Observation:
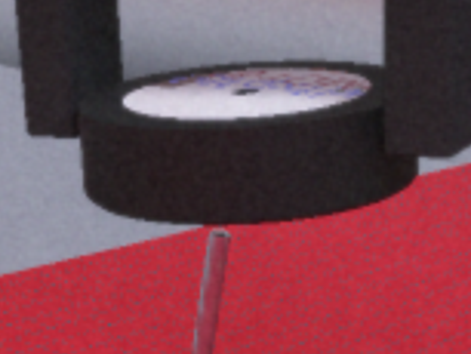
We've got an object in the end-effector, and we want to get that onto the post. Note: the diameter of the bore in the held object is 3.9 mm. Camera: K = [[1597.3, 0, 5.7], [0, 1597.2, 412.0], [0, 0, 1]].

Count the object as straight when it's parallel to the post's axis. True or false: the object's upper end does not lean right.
true
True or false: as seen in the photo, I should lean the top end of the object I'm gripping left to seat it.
False
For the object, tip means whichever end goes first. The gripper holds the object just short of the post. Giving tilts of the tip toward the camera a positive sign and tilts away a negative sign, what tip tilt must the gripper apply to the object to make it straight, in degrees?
+3°
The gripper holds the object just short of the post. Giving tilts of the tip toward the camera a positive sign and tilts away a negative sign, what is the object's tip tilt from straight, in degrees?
-3°
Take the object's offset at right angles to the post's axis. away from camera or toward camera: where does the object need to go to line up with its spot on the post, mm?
away from camera, 20.7 mm
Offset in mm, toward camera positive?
20.7 mm
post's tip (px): (220, 230)
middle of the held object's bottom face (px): (248, 182)
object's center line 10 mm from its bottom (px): (246, 110)
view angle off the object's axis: 76 degrees
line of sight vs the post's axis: 77 degrees
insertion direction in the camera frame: [-0.10, 0.93, 0.35]
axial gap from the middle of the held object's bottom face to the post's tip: 12.1 mm
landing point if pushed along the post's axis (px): (235, 266)
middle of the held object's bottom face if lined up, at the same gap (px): (232, 152)
